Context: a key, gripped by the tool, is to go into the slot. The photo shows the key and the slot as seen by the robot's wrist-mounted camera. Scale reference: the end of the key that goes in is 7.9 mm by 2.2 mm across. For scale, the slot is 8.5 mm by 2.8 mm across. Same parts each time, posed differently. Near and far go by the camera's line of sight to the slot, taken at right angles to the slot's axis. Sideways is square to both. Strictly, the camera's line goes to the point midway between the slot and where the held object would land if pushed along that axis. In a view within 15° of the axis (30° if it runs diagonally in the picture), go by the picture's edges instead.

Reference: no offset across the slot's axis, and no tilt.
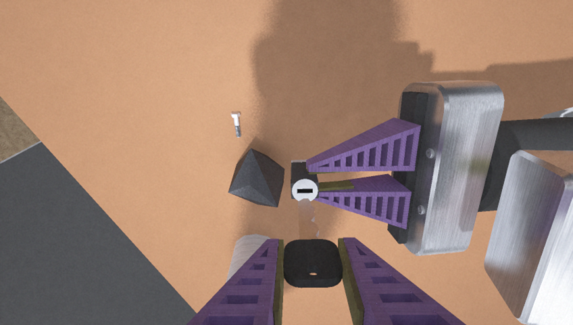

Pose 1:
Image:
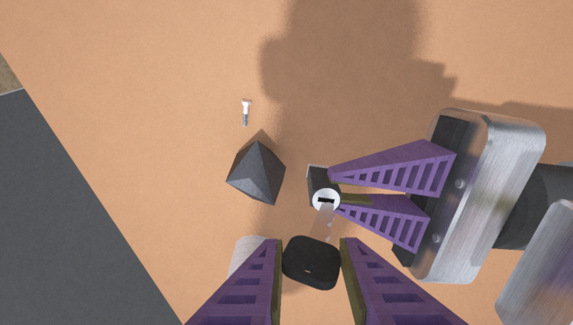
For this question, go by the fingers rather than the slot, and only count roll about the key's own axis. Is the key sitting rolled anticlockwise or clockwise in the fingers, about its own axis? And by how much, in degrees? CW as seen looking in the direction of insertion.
Clockwise, 12°
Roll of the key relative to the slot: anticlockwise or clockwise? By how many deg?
Clockwise, 1°
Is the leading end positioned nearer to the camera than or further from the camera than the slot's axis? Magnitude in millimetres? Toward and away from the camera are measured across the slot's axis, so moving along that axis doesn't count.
Further, 0.8 mm
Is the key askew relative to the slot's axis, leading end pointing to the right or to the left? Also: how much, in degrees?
Right, 15°
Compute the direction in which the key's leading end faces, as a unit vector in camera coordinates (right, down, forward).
[0.31, -0.28, 0.91]
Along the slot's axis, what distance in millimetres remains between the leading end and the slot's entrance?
3.8 mm

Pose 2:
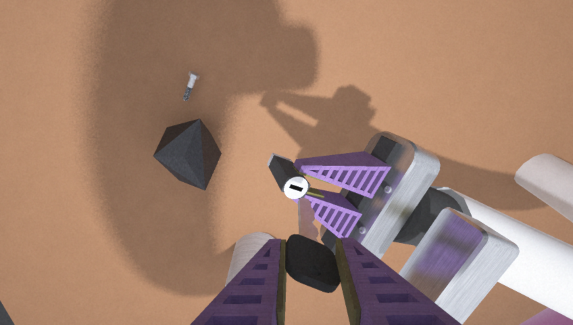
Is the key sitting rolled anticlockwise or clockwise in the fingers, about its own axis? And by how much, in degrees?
Clockwise, 28°
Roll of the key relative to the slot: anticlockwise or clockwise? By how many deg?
Anticlockwise, 1°
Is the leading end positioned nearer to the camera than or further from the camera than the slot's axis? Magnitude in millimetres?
Nearer, 1.2 mm
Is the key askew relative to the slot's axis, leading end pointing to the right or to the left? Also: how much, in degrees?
Right, 13°
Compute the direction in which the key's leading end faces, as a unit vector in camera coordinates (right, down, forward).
[0.03, -0.33, 0.94]
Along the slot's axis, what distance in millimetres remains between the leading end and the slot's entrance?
15.5 mm
